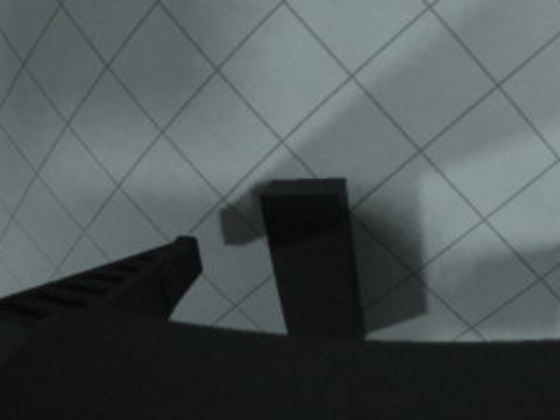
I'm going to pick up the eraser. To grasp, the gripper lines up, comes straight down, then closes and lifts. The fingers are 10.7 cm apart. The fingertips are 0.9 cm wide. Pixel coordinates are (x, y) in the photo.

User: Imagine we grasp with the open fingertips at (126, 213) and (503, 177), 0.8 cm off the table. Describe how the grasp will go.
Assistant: It's held firmly, and lifts cleanly.
